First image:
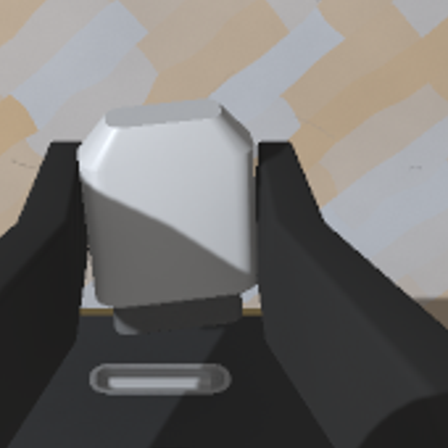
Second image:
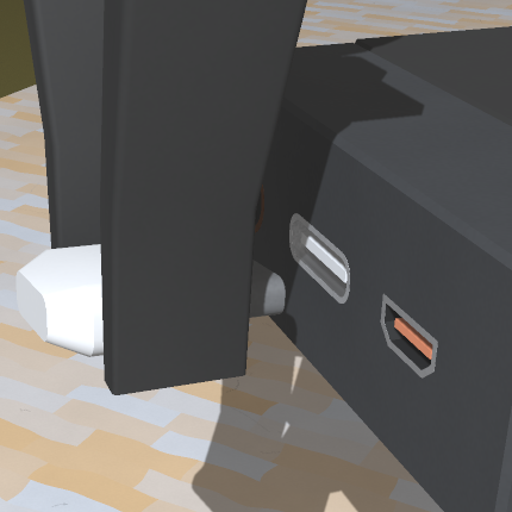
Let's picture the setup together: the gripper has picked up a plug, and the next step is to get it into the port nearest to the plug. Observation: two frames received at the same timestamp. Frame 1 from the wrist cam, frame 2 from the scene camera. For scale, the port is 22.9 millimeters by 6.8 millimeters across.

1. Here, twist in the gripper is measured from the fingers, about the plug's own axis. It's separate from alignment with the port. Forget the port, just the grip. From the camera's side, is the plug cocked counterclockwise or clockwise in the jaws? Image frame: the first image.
counterclockwise
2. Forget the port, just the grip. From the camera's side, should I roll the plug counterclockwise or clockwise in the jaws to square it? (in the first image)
clockwise
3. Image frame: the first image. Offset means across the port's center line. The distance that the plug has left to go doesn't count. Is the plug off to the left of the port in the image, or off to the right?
It's off to the right.
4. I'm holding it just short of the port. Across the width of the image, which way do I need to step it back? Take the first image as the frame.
To the left.
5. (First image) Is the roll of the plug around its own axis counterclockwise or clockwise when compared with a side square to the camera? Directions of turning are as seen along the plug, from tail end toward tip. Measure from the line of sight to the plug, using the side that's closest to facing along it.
counterclockwise
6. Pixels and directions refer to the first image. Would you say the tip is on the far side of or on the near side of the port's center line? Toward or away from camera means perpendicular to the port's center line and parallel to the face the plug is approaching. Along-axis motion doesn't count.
far side
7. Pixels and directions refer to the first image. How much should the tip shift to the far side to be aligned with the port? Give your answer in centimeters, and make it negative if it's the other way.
-0.42
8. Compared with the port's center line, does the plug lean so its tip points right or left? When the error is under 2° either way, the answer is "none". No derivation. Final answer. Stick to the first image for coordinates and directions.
right
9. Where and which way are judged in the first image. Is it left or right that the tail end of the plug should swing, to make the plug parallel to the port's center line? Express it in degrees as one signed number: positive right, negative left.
+4
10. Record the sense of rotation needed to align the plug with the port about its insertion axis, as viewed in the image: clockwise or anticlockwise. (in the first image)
clockwise
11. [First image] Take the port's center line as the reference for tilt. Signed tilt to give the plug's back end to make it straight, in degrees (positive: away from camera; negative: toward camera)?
+3°
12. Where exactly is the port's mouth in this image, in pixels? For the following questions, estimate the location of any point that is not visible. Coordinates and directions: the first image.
(159, 378)
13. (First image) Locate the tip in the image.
(178, 318)
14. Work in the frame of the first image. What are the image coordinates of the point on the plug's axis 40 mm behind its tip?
(162, 114)
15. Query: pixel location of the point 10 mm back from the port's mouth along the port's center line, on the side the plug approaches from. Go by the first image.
(159, 331)
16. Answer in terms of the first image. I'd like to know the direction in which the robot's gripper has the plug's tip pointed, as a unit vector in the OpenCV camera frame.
[0.07, 0.86, 0.51]
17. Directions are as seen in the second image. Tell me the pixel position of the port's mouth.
(318, 257)
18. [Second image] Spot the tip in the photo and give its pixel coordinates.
(256, 279)
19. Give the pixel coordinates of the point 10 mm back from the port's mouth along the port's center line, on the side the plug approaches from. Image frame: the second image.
(263, 264)
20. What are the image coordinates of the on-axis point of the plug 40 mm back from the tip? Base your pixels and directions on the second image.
(32, 305)
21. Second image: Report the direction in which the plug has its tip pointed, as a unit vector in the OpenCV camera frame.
[0.93, -0.14, 0.33]
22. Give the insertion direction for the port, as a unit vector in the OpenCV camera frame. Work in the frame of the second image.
[0.96, -0.15, 0.25]
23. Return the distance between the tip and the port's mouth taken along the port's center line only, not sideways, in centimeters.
0.98 cm
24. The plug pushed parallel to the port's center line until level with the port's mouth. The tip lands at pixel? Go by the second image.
(309, 272)
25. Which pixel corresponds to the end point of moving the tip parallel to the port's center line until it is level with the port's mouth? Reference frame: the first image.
(178, 364)
